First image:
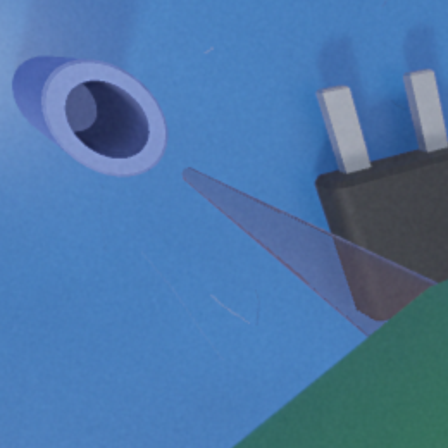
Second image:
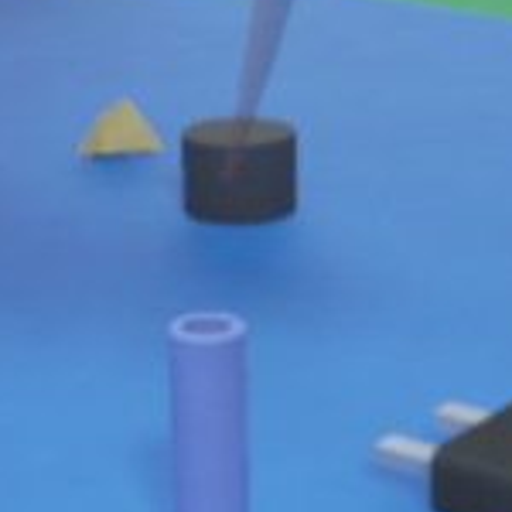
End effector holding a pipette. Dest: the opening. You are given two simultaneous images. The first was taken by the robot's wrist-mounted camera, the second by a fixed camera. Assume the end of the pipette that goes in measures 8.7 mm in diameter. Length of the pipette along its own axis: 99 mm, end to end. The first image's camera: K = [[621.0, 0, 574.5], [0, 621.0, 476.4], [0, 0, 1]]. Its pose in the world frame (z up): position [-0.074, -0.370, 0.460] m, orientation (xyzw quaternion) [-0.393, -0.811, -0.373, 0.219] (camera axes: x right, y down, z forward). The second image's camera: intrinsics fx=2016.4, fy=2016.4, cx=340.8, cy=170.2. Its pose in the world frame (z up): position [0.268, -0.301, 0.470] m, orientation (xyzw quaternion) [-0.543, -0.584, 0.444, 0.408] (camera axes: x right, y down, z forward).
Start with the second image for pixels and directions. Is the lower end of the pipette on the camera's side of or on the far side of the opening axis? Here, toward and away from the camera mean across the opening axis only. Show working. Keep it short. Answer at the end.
Tip at (227, 179), opening at (206, 325)
Gap along the axis ≈ 28.3 mm
Pushed straight in, it lands at (230, 327)
Its miss has a component of 2.2 px towards the camera
Scale that way ≈ 1.87 px/mm
Offset = 2.2 / 1.87 = 1.2 mm
Answer: Camera's side
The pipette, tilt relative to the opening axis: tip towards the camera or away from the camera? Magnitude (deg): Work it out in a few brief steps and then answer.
If it were straight, the pipette would be seen about 74° from end-on
It's seen about 73° from end-on
Its rear end leans 74 - 73 = 1° towards the camera, so its tip points away from the camera
Answer: 1° away
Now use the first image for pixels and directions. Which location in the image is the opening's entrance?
(108, 120)
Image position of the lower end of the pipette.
(189, 175)
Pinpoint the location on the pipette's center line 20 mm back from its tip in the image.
(285, 237)
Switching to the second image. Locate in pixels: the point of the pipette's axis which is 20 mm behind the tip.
(254, 75)
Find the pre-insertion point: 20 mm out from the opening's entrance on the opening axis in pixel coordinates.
(204, 222)
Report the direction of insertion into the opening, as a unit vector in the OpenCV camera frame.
[0.01, 0.96, 0.27]
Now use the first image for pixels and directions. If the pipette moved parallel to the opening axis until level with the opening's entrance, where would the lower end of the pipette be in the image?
(139, 150)
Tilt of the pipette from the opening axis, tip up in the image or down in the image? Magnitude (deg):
11° up
